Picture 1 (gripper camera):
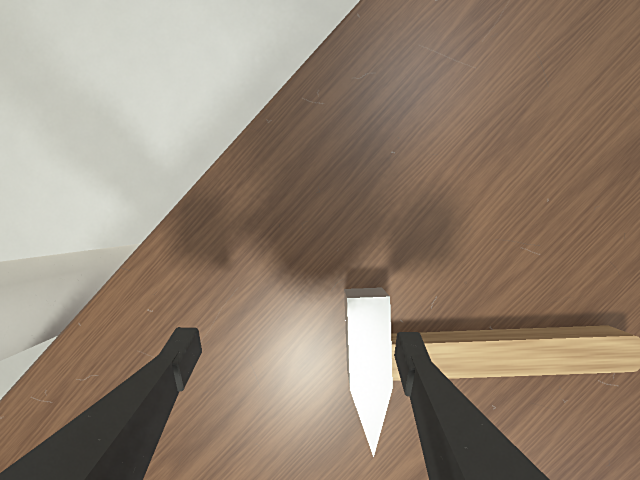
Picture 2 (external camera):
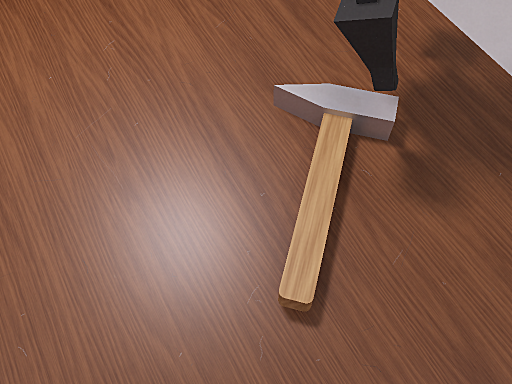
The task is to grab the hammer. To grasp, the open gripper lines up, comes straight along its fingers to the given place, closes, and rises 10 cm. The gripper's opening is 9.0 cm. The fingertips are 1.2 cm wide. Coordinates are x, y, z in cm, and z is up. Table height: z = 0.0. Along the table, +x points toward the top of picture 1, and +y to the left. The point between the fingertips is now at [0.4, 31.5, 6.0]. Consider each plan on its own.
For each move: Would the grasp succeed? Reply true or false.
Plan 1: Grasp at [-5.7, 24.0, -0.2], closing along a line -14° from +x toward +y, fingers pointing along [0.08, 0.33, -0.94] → false
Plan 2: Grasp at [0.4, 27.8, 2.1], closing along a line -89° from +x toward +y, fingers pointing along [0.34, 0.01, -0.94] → true
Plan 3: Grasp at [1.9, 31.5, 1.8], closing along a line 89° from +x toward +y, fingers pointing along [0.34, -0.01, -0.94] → false
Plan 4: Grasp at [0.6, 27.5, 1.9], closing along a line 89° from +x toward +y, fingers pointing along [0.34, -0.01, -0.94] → true
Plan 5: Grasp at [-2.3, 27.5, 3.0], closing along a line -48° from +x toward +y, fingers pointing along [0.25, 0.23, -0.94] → false
